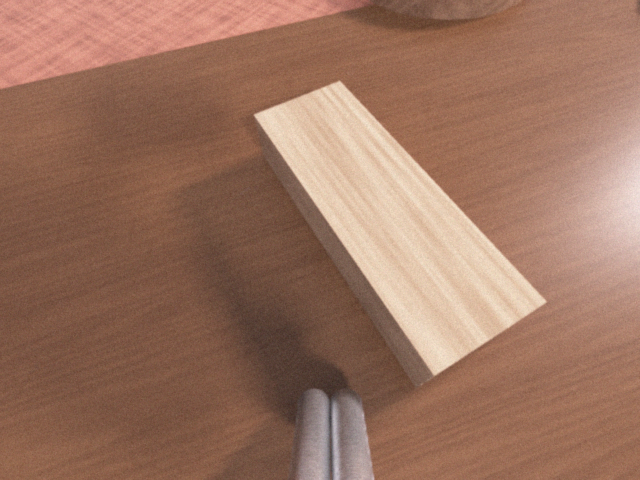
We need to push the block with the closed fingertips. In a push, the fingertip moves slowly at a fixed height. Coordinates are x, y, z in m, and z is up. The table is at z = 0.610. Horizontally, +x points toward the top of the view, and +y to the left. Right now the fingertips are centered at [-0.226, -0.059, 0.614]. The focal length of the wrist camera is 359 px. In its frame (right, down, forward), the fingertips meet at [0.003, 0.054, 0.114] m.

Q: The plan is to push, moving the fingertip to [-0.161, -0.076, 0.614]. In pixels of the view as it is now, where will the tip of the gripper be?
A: [368, 232]

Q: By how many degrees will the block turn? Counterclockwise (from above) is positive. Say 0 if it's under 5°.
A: 19
